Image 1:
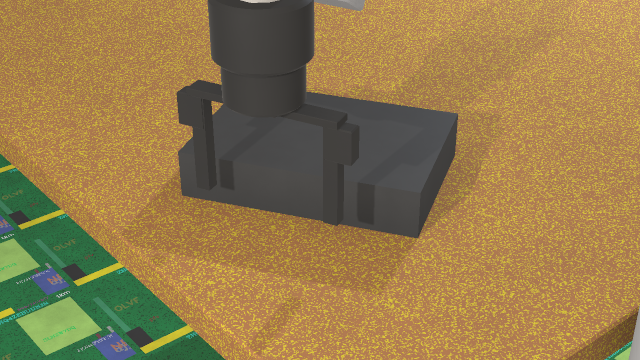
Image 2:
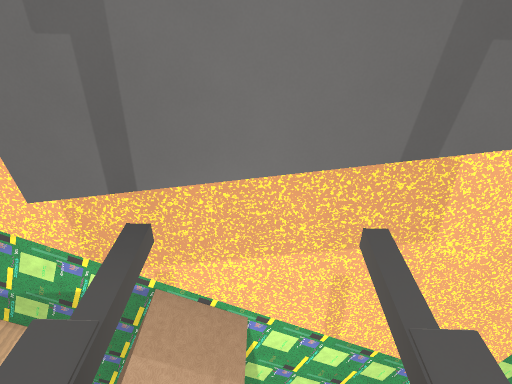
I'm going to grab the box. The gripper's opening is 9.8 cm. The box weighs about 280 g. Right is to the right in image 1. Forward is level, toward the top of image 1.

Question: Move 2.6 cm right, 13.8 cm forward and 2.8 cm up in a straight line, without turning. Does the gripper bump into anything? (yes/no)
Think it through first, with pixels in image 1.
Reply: Path of the gripper's tip: [268, 202] to [304, 90]
Height above the table: 3.2 cm to 6.0 cm
After 2.2 cm, a finger hits the box at [211, 157].
Answer: yes
